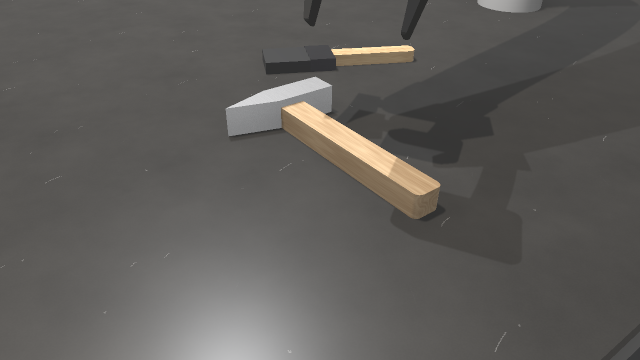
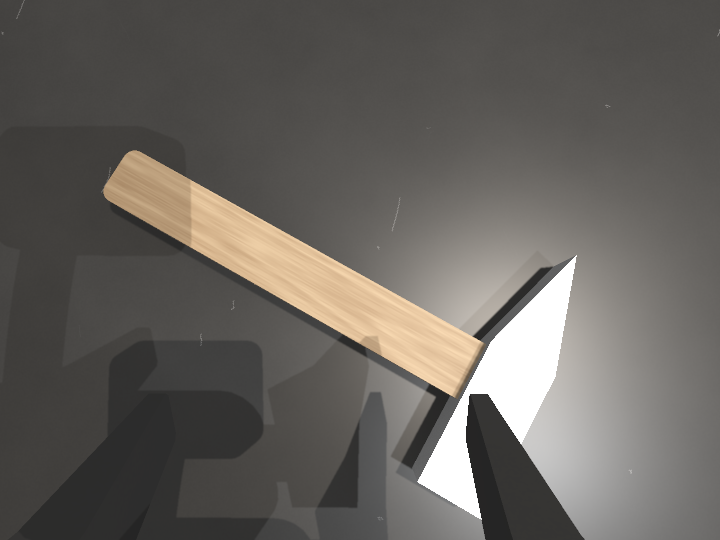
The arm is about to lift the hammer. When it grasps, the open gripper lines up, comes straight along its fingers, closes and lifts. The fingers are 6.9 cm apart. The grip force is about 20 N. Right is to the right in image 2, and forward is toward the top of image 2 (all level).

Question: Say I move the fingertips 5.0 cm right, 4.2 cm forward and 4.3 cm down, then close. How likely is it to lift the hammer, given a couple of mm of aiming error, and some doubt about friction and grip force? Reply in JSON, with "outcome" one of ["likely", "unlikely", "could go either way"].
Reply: {"outcome": "unlikely"}

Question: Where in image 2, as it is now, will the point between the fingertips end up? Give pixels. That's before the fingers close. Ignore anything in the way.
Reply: (488, 266)

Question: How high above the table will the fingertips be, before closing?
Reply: 3.8 cm

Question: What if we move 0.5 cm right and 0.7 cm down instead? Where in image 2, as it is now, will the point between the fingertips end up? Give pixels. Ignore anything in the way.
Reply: (342, 411)

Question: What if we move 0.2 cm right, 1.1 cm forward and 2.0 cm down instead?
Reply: (333, 363)
